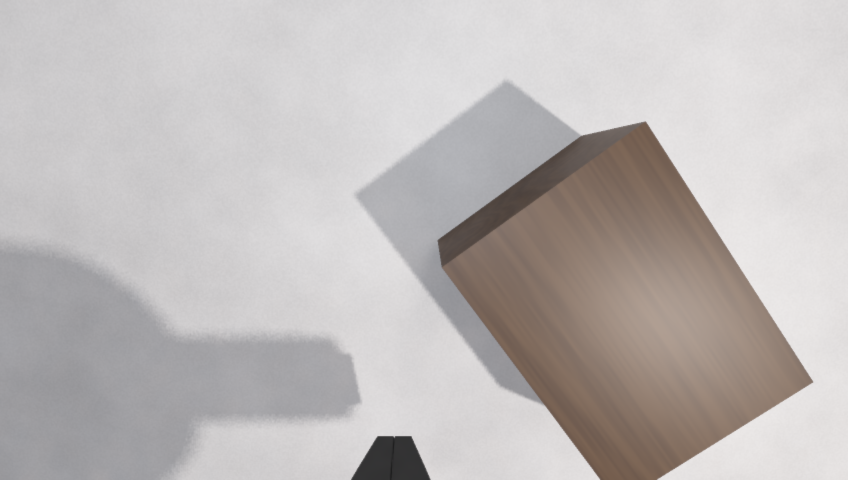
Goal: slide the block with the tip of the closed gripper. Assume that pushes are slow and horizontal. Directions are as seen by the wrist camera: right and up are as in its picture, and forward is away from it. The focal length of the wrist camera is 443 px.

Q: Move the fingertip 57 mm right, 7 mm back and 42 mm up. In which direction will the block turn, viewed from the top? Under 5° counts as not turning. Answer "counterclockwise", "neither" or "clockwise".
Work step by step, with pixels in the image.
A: The push goes from [395, 454] to [595, 319].
In the image, it goes mostly right.
The center of mass is at [597, 300]. Projected to the push's height, it's at [610, 310].
The push's line passes through the center of mass.
Pushing right, through the center of mass, slides it with almost no turn.
Answer: neither

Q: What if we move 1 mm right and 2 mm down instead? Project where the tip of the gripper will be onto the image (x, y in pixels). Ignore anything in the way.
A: [400, 462]

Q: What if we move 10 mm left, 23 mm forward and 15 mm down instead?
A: [371, 465]

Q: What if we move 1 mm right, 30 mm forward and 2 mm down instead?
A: [402, 419]
